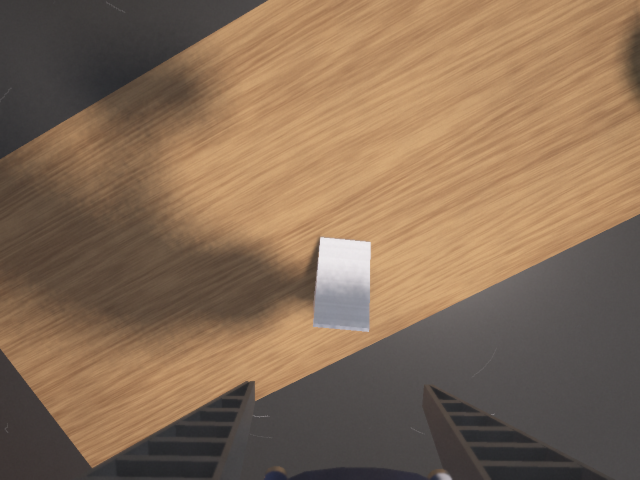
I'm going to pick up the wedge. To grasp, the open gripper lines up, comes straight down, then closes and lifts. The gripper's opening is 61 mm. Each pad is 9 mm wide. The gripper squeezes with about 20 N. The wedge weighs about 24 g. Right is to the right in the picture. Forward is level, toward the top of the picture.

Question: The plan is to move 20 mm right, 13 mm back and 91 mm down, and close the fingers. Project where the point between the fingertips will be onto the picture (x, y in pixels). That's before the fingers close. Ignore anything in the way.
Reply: (364, 323)

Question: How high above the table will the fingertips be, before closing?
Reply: 15 mm

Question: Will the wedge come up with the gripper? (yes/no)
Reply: no
